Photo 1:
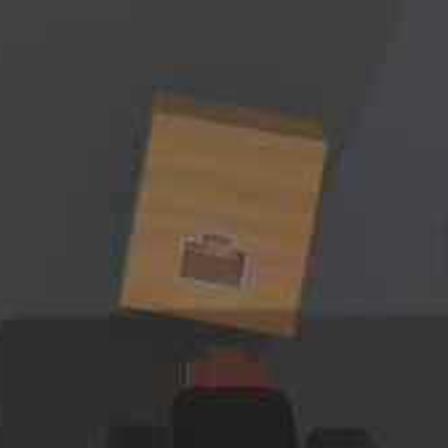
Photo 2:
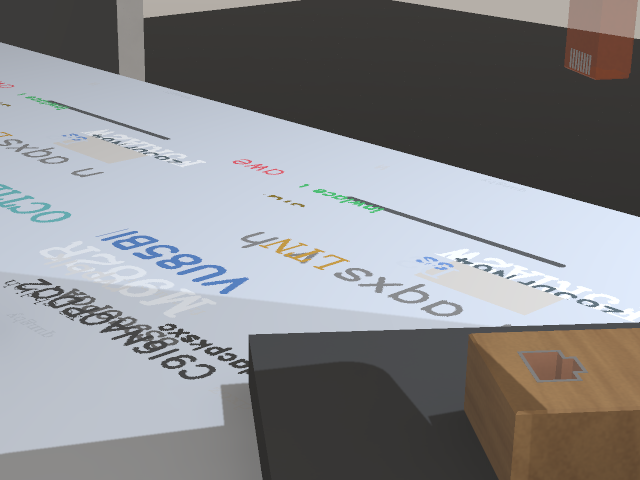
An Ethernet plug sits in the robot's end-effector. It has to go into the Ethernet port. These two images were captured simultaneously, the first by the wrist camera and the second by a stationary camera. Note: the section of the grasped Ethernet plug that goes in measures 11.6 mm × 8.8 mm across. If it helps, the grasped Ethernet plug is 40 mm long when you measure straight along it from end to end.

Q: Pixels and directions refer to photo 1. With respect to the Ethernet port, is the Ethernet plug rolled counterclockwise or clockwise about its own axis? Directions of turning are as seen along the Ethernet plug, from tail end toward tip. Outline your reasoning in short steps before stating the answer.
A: Across its tip, its midline runs from (186, 381) to (263, 382)
Matched to the Ethernet port, that would run from (187, 374) to (263, 388)
So it's rolled about 10° counterclockwise
Final answer: Counterclockwise

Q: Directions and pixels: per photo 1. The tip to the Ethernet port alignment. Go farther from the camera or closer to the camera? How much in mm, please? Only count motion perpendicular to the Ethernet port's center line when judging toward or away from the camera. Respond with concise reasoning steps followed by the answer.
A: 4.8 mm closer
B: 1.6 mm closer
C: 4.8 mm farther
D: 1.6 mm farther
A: Photo 1: tip at (225, 381), Ethernet port at (212, 264)
Photo 2: tip at (595, 73), Ethernet port at (548, 365)
Let g be the gap along the axis, d the offset away from photo 1's camera, and s the offset to the right in photo 1
s ≈ -0.1 mm
In photo 1 it looks 16.6 mm out along the axis: 0.37 g + 0.93 d = 16.6
In photo 2 it looks 53.0 mm out along the axis: 0.91 g - 0.24 d - 0.34 s = 53.0
Solving: g = 56.9 mm, d = -4.8 mm
Final answer: C

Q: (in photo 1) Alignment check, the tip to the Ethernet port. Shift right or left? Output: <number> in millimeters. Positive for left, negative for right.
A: -0.1

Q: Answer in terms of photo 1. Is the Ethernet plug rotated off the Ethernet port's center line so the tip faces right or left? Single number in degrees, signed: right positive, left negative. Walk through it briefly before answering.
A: Tip at (225, 381)
10 mm back along its center line: (229, 415)
If it were straight, that would be at (229, 415)
The difference has a component of 0.0 px left
At about 7.01 px/mm, that's 0.0 / 7.01 = 0.0 mm
Its tail end leans asin(0.0 / 10) = 0° that way
Final answer: 0
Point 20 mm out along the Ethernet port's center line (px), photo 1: (217, 307)
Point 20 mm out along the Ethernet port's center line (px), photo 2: (557, 269)
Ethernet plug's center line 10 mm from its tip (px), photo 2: (601, 17)
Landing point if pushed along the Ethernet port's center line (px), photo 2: (567, 361)
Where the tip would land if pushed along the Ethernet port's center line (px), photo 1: (209, 241)
